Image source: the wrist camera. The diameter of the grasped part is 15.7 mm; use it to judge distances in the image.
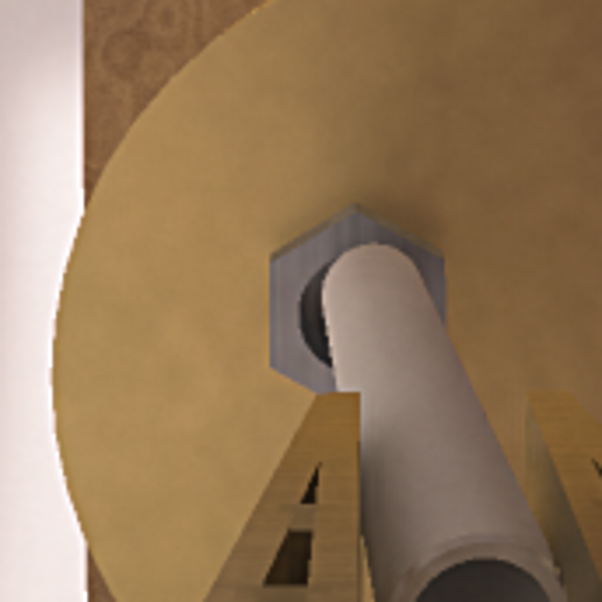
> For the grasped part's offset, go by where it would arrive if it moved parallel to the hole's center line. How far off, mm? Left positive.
-3 mm
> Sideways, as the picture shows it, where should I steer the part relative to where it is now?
Further left
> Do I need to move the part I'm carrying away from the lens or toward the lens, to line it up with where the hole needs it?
I need to move it away from the lens.
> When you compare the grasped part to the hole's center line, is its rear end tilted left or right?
right
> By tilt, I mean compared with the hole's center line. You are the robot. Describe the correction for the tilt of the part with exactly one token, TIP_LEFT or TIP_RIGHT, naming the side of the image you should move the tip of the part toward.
TIP_RIGHT
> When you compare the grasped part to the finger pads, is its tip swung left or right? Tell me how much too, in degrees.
5.8 degrees left
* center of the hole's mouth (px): (357, 314)
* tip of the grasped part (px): (372, 295)
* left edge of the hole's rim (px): (298, 319)
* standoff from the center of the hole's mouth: 1 mm
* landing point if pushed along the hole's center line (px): (372, 293)
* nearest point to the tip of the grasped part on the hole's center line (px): (357, 315)
